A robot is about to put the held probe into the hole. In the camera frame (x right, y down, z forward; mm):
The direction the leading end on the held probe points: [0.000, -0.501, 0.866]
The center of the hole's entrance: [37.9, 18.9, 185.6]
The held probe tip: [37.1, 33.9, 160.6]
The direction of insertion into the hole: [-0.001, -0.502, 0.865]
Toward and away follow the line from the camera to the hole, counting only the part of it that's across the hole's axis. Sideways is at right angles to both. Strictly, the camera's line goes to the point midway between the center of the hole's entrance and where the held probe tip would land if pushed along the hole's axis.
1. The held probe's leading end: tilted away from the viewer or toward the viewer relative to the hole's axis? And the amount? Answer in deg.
0 deg
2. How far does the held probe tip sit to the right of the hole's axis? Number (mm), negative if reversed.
-1
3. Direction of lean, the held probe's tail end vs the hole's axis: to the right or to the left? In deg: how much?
0 deg
